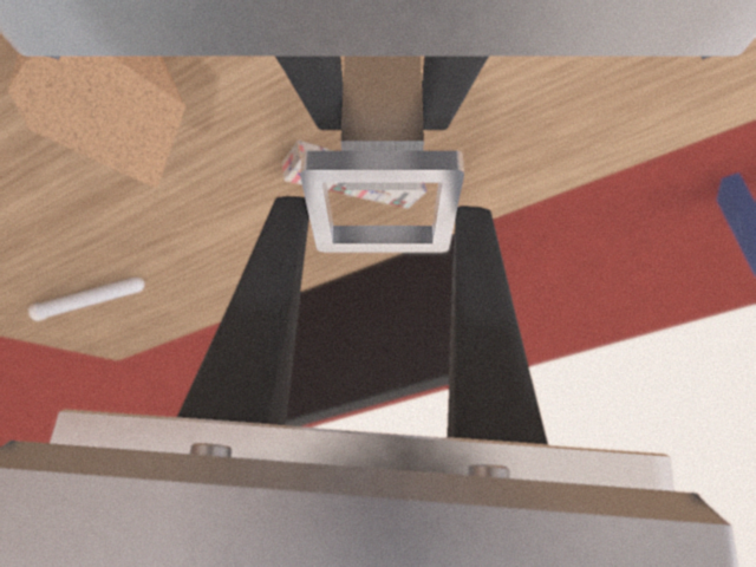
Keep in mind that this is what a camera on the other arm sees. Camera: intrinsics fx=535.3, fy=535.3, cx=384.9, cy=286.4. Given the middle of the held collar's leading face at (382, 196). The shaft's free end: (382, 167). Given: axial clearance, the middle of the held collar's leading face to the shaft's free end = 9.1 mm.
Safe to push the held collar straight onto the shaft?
Not yet. Move the held collar 2.3 mm farther from the camera. Then guide it straight on.
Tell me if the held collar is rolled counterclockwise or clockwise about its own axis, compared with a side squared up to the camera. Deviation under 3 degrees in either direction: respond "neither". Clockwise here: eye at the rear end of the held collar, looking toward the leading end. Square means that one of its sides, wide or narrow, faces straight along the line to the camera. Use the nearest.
neither
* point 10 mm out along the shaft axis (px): (382, 207)
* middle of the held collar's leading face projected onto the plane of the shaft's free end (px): (382, 160)
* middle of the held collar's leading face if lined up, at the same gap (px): (382, 203)
